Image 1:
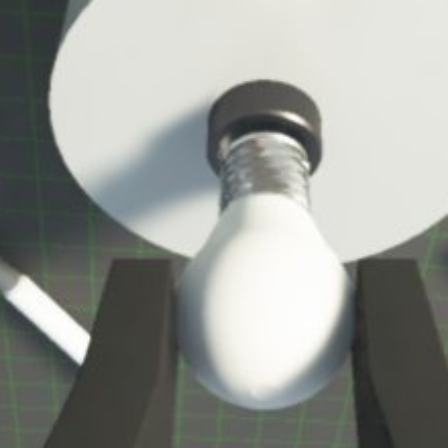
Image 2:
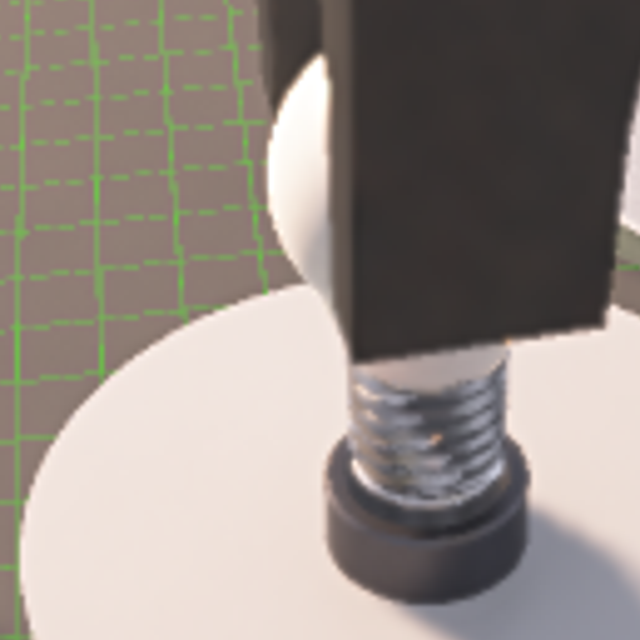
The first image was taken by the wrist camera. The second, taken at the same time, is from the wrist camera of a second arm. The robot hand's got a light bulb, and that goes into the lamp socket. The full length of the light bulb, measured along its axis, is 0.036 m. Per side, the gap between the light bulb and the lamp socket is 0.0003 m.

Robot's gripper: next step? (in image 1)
It's lined up and straight, so push it straight in.
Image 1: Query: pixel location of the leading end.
[264, 161]
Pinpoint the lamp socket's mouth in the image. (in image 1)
[264, 155]
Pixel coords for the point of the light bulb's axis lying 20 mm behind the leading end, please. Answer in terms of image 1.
[264, 278]
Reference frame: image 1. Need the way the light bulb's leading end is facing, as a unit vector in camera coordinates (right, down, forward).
[0.00, -0.66, 0.75]
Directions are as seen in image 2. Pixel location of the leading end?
[428, 458]
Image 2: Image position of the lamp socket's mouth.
[426, 470]
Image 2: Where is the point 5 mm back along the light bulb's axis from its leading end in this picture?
[427, 407]
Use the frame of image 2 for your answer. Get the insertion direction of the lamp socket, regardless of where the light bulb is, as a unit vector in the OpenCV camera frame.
[-0.04, 0.69, 0.72]
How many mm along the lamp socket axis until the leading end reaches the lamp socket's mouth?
1.1 mm
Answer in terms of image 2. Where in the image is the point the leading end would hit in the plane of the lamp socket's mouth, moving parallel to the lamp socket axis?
[428, 469]
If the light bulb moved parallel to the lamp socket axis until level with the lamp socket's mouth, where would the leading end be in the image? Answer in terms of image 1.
[264, 155]
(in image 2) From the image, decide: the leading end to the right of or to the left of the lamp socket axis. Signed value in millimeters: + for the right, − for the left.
+0.1
